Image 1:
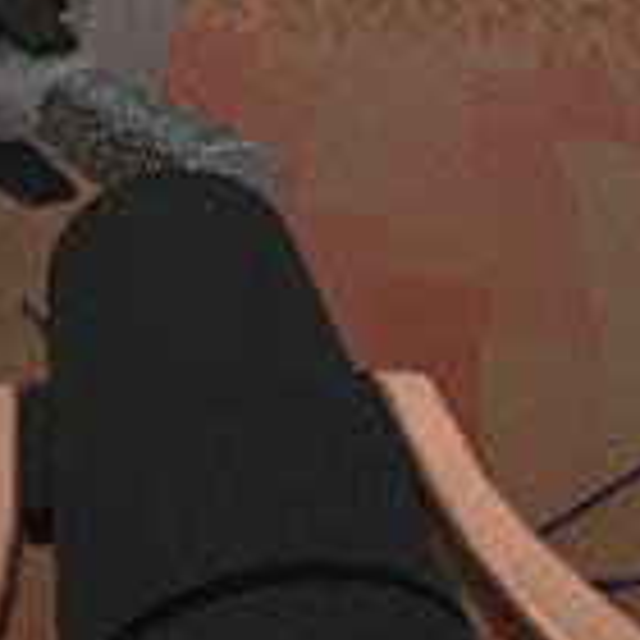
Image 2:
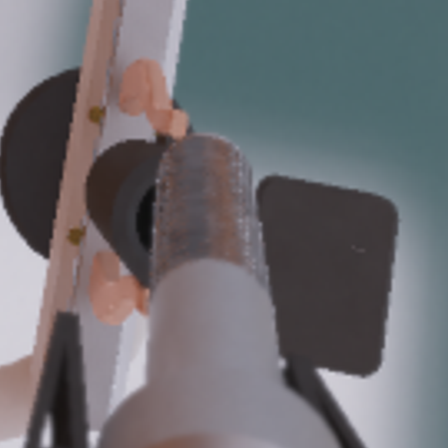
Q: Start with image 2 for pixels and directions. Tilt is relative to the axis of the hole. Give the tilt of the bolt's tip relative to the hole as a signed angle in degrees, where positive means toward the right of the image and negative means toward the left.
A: +8.8°
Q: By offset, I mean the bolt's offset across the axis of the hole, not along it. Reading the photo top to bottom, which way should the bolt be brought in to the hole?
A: Toward the bottom
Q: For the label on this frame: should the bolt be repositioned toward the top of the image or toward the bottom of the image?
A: Bottom
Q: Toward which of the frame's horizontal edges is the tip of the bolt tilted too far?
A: Toward the top edge
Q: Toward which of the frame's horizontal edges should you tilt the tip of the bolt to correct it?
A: Toward the bottom edge
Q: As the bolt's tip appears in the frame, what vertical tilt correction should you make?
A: Tip tilted down
